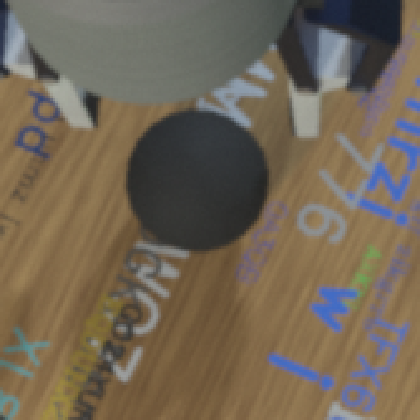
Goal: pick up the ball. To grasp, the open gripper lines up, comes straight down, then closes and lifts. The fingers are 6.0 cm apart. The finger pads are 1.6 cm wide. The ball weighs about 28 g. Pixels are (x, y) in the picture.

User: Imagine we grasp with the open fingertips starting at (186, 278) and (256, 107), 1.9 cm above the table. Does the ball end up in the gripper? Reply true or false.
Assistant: true
